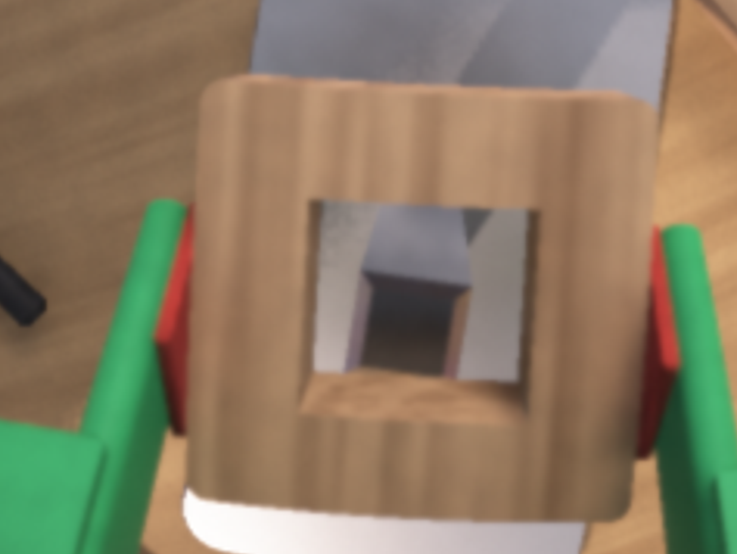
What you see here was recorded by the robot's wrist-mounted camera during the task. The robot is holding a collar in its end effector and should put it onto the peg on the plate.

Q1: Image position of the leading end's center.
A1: (420, 282)
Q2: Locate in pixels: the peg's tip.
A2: (407, 334)
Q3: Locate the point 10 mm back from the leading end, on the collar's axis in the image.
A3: (419, 306)
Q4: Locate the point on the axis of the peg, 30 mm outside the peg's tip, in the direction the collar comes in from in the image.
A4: (397, 435)
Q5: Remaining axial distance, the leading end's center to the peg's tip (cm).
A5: Hard to tell when looking along the axis: roughly 0.00 to 0.40 cm. A side view would help.
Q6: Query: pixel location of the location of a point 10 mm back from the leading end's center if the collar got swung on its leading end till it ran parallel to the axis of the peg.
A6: (419, 306)
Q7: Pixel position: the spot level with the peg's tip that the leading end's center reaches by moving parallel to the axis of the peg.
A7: (420, 282)
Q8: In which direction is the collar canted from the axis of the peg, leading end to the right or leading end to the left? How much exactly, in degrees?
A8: 0 degrees
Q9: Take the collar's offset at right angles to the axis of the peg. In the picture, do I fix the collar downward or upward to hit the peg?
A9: Fix it downward in the picture.
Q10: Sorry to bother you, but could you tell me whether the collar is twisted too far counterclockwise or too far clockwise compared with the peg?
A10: Counterclockwise
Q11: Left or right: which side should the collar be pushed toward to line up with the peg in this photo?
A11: left
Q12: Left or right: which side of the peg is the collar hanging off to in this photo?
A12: right
